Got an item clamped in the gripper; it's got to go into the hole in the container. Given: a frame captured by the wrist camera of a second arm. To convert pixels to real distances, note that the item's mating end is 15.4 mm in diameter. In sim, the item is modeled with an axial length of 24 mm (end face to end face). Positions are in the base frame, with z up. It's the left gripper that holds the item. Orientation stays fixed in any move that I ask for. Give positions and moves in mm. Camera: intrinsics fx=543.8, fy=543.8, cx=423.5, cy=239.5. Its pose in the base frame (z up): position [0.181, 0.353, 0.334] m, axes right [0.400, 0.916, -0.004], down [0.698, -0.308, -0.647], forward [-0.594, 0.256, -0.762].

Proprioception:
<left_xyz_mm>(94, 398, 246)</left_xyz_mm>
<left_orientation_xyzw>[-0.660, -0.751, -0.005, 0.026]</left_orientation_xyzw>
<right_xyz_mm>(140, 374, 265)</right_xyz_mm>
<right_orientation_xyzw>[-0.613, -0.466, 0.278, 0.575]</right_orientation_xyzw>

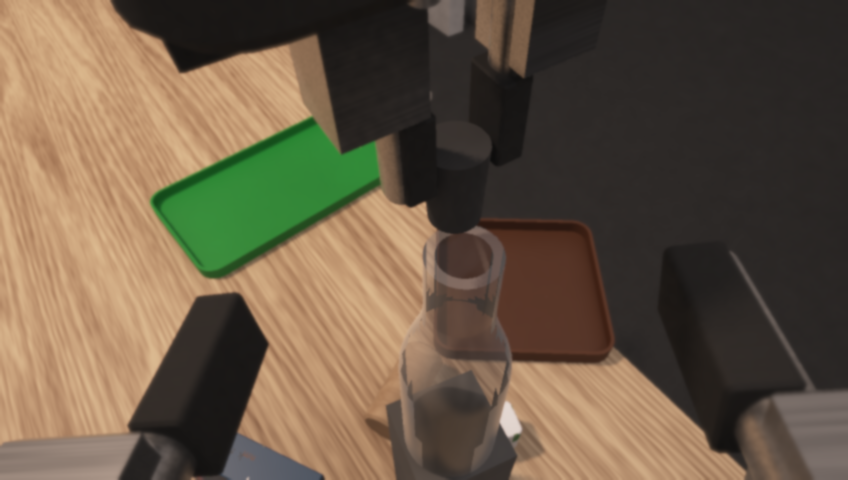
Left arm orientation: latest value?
[-0.660, -0.751, -0.005, 0.026]
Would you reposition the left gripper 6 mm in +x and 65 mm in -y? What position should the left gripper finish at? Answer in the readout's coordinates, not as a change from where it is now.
(100, 333, 246)
